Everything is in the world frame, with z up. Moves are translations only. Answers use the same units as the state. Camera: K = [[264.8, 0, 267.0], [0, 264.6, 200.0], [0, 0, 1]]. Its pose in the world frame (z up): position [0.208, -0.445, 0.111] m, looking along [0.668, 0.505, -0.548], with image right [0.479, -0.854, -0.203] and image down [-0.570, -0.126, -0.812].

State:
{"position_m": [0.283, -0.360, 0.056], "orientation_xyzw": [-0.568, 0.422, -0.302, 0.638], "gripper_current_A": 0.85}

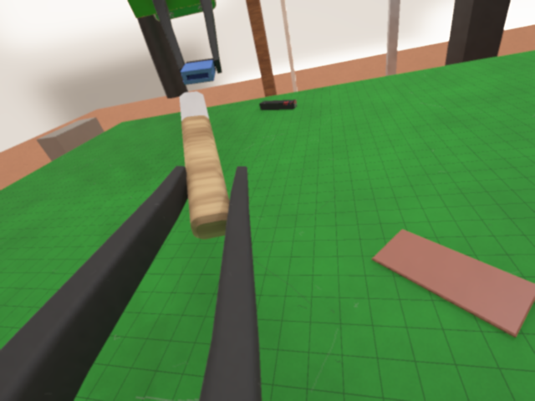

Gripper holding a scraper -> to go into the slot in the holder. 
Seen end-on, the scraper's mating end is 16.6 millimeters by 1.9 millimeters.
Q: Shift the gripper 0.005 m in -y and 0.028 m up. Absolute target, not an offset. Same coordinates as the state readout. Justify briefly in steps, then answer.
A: Now at [0.283, -0.360, 0.056]
Move by [0.000, -0.005, 0.028]
x: 0.283 + 0.000 = 0.283
y: -0.360 - 0.005 = -0.365
z: 0.056 + 0.028 = 0.084
Answer: [0.283, -0.365, 0.084]

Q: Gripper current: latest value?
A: 0.85 A

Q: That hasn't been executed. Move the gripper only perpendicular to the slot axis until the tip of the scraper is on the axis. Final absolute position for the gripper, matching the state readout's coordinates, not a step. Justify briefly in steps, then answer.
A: Now at [0.283, -0.360, 0.056]
Move by [0.001, -0.001, 0.001]
x: 0.283 + 0.001 = 0.284
y: -0.360 - 0.001 = -0.361
z: 0.056 + 0.001 = 0.057
Answer: [0.284, -0.361, 0.057]
